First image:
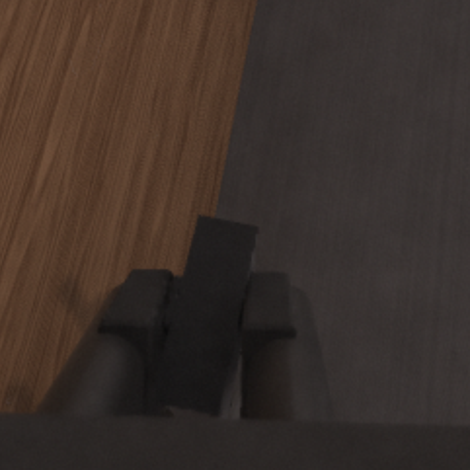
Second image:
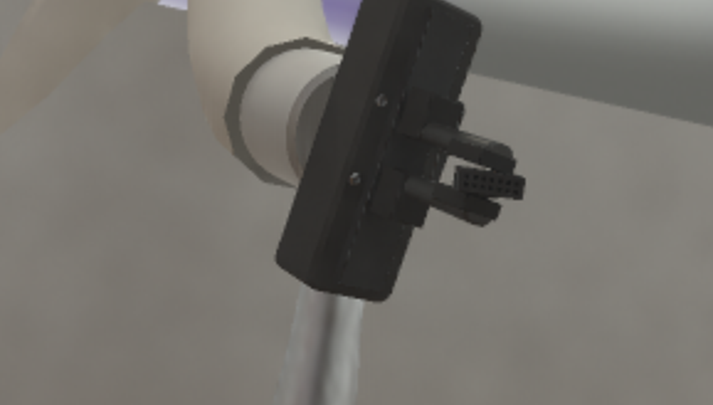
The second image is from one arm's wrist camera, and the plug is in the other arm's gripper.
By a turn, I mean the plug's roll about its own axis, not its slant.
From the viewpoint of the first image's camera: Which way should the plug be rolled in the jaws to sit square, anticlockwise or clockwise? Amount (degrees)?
anticlockwise, 11°

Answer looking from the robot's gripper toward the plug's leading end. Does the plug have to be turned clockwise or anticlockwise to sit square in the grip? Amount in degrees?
anticlockwise, 11°

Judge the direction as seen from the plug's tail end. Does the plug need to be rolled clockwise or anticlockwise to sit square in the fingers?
anticlockwise
